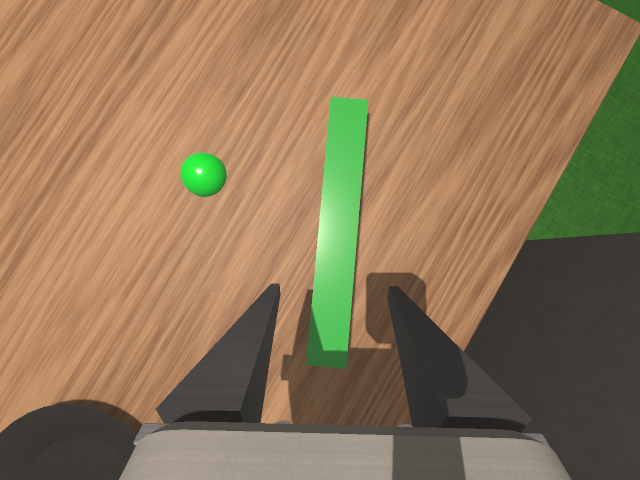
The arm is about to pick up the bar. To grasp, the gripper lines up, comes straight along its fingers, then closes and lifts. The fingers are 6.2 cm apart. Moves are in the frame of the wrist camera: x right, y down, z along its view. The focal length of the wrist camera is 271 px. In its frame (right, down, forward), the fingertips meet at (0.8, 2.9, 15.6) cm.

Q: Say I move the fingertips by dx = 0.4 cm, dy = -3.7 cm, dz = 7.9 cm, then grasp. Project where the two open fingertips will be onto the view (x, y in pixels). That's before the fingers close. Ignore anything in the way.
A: (297, 229) and (369, 230)

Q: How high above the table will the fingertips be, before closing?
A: 1.4 cm

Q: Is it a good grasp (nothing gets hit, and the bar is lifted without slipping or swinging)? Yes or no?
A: Yes
